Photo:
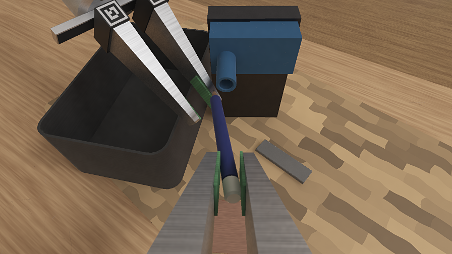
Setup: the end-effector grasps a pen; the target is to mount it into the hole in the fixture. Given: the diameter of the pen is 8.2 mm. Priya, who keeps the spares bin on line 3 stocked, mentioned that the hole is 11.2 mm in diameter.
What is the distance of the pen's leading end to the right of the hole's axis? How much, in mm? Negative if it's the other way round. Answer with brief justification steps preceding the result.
Leading end at (213, 90), hole at (226, 84)
Gap along the axis ≈ 5.7 mm
Pushed straight in, it lands at (213, 85)
Its miss has a component of 12.1 px left
Scale that way ≈ 1.22 px/mm
Offset = 12.1 / 1.22 = 9.9 mm
Final answer: -9.9
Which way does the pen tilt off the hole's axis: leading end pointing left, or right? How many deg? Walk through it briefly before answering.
Leading end at (213, 90)
50 mm back along its center line: (219, 123)
If it were straight, that would be at (210, 142)
The difference has a component of 8.6 px right
At about 1.5 px/mm, that's 8.6 / 1.5 = 5.7 mm
Its tail end leans asin(5.7 / 50) = 7° that way, so its leading end points left
Final answer: left, 7°
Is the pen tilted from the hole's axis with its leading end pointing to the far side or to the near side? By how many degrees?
far side, 20°
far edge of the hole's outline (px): (225, 89)
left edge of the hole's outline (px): (219, 84)
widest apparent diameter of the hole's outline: 14 px
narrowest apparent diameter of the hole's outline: 10 px
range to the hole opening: 20.9 cm
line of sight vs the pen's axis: 26°
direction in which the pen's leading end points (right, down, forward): [-0.12, -0.55, 0.83]
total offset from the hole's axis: 10.0 mm
